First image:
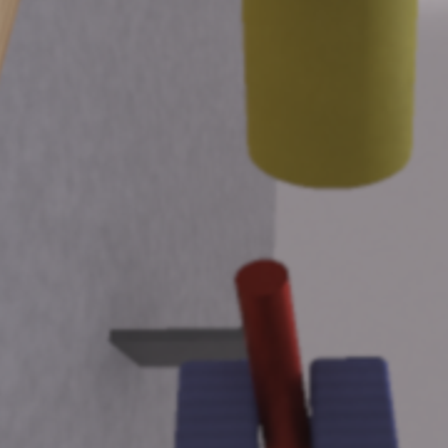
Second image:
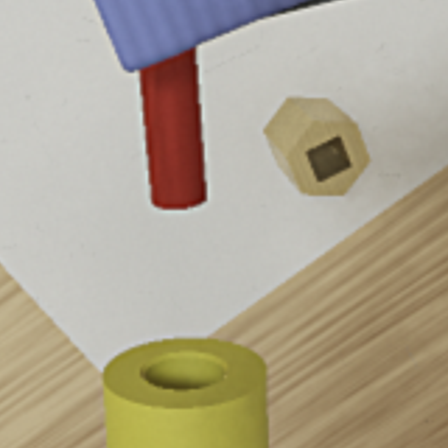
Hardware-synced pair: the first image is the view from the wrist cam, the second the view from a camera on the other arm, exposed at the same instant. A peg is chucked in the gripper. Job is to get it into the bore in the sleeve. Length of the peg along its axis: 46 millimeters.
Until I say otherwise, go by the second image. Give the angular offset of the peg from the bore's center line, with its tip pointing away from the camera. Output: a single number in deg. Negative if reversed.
6

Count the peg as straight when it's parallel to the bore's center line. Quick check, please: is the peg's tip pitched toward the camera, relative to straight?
No

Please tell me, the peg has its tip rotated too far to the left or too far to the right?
Too far to the right.

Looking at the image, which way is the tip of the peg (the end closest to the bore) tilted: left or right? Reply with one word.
right

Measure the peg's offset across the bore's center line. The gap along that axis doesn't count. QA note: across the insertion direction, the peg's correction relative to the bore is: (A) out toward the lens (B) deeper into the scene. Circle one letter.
A

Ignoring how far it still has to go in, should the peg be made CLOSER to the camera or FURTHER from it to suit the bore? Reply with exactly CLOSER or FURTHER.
CLOSER
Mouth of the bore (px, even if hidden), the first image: [329, 145]
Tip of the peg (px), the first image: [261, 276]
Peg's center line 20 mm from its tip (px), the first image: [283, 413]
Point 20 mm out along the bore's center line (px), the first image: [329, 306]
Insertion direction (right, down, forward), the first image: [-0.03, -0.93, -0.35]
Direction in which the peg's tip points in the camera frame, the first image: [-0.13, -0.91, -0.39]
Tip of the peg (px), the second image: [179, 199]
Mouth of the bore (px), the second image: [184, 370]
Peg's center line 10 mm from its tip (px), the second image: [171, 106]
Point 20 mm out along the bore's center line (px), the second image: [175, 175]
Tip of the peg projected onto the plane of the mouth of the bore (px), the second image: [185, 340]
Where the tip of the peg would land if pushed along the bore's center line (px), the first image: [256, 148]
